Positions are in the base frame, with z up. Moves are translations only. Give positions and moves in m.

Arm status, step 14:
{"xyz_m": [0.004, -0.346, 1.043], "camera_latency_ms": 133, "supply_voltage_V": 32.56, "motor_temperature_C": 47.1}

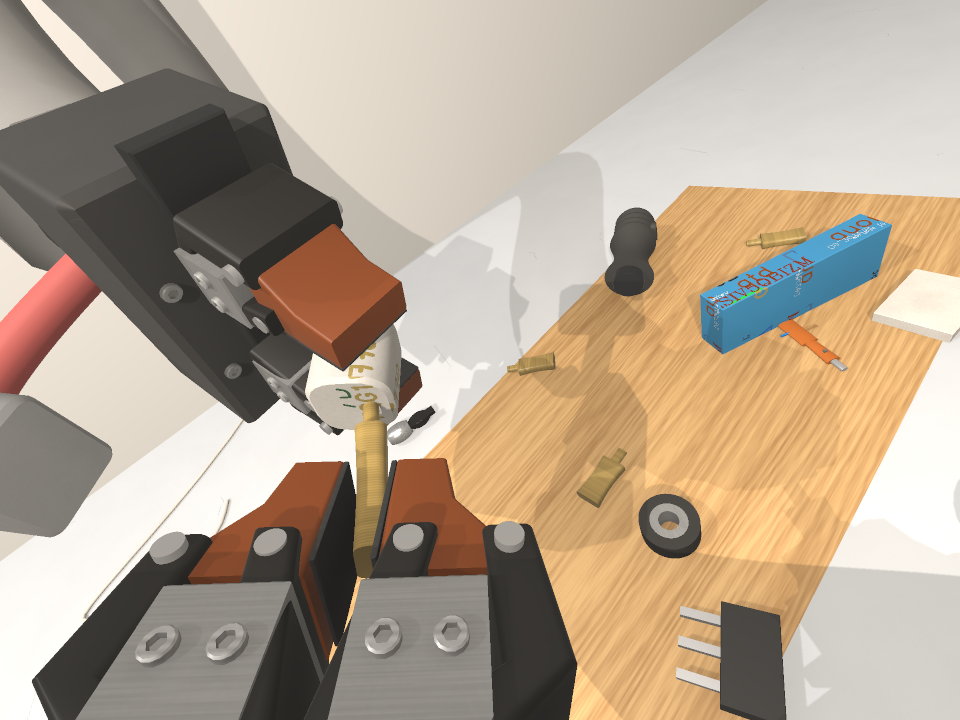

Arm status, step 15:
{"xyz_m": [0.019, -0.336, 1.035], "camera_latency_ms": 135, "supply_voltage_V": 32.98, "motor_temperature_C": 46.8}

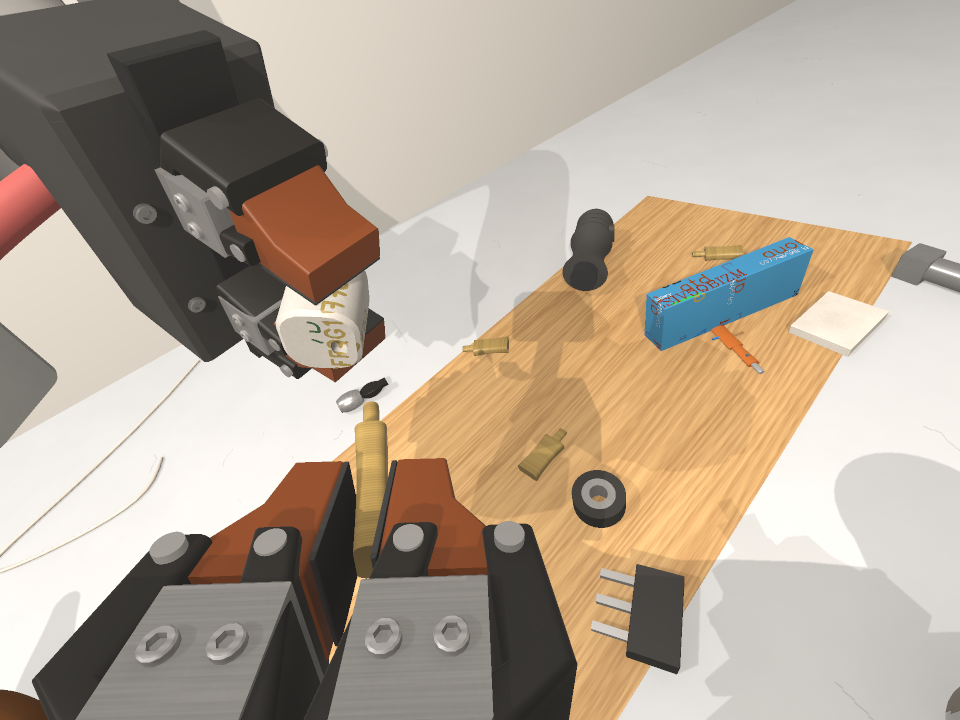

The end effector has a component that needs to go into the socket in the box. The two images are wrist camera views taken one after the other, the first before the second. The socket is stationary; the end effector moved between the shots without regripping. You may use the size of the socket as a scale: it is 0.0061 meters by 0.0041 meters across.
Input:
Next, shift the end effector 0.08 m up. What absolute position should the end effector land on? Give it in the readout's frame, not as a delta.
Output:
[0.019, -0.336, 1.115]
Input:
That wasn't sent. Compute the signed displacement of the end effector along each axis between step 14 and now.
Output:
[0.015, 0.010, -0.008]
